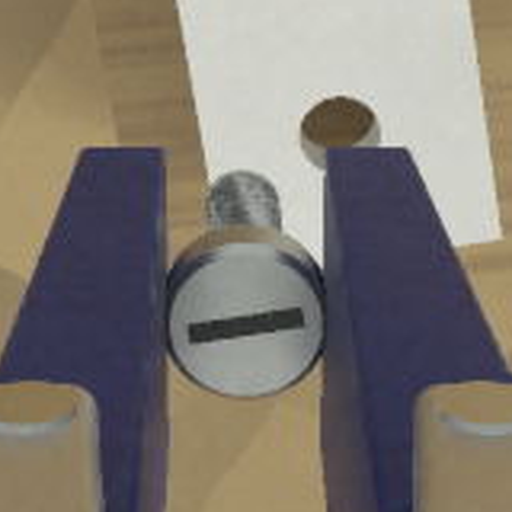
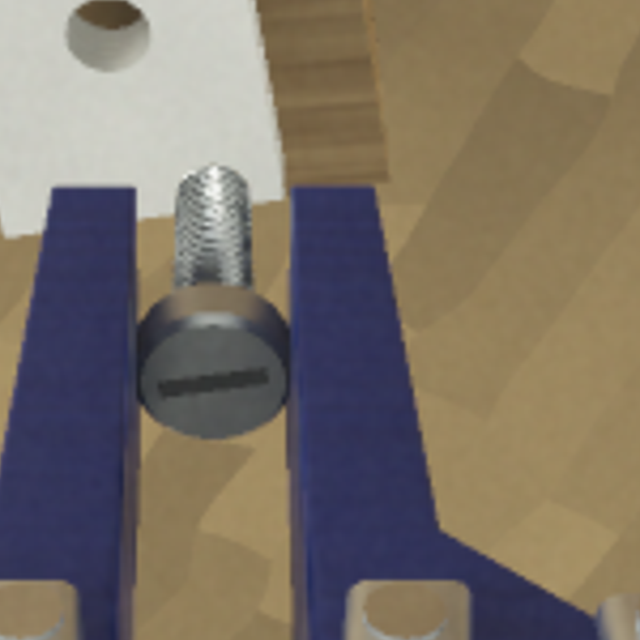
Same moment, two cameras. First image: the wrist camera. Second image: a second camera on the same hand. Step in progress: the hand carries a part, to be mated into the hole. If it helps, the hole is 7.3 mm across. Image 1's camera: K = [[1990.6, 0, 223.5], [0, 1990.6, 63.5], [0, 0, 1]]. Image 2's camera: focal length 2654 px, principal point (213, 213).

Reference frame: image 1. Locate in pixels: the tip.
(242, 203)

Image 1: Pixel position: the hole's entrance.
(340, 135)

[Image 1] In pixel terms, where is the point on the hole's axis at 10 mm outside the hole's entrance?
(346, 172)

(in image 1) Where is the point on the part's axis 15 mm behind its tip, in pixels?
(244, 275)

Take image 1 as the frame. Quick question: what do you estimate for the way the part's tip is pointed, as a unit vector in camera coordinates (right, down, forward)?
[0.00, -0.27, 0.96]

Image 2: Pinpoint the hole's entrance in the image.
(108, 34)

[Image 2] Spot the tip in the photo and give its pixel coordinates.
(213, 194)

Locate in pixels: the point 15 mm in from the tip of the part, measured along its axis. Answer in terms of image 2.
(213, 308)

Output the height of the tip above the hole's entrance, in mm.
22.0

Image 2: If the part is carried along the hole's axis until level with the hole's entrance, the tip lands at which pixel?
(213, 50)

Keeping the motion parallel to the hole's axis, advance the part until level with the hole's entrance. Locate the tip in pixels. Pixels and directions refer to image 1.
(240, 119)

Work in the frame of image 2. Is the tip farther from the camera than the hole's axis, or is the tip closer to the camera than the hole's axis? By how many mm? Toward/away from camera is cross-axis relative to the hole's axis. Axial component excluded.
1.2 mm farther

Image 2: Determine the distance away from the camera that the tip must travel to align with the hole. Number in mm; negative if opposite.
-1.2

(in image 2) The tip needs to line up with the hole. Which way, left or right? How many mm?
8.9 mm left

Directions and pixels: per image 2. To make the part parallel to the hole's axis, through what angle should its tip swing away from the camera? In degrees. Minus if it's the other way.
0.0

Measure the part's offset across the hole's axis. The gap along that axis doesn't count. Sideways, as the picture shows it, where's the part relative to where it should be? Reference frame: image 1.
Too far left
